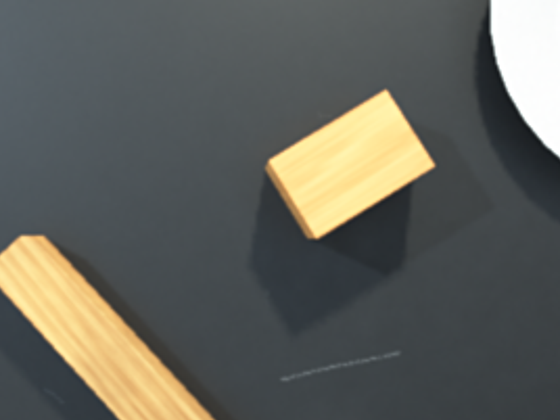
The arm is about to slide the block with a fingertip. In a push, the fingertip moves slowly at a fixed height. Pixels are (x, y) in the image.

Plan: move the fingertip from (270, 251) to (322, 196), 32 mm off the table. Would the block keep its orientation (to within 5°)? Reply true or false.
true
